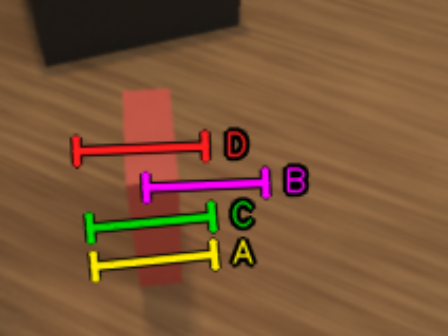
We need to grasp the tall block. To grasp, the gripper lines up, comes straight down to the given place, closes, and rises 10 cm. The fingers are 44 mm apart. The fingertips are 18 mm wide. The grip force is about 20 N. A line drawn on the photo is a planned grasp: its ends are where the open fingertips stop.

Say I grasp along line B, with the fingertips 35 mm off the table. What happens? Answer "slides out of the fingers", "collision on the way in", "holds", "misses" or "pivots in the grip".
collision on the way in
